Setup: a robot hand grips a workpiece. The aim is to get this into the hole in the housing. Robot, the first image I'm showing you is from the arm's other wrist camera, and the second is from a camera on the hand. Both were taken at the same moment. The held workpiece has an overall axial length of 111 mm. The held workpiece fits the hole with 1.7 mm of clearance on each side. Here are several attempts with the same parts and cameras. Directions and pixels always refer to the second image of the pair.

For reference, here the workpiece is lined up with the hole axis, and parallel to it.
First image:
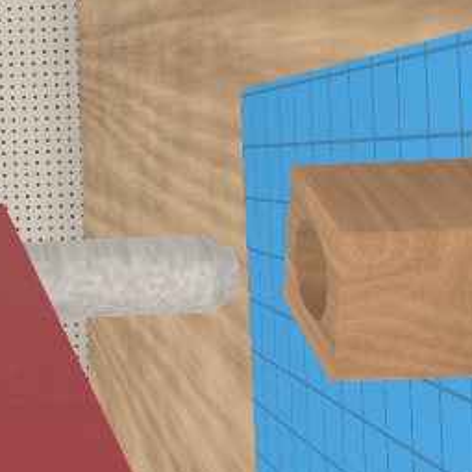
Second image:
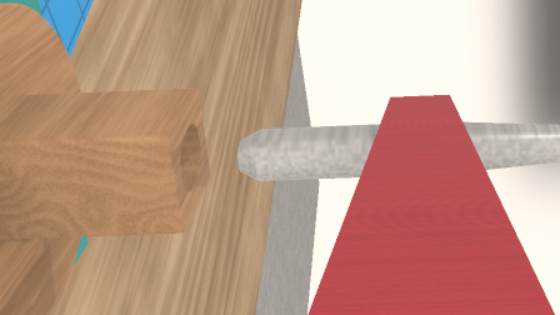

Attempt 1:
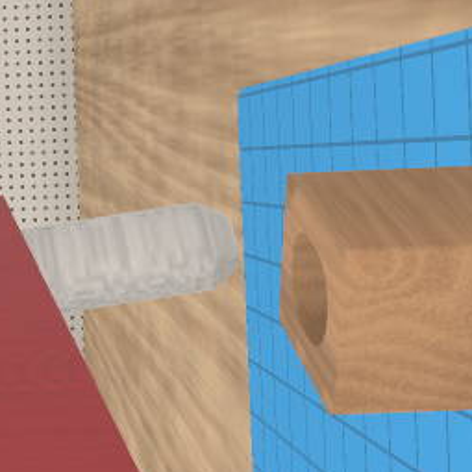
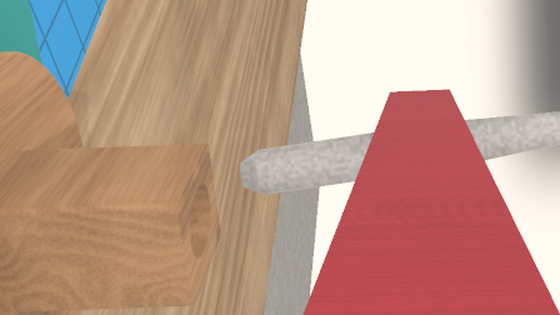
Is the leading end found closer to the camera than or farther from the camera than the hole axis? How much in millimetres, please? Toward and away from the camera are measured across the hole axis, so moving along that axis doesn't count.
farther, 14 mm

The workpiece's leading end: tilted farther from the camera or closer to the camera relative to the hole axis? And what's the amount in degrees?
farther, 4°

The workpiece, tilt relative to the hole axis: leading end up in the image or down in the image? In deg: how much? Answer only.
down, 6°
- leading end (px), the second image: (245, 174)
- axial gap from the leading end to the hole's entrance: 6 mm
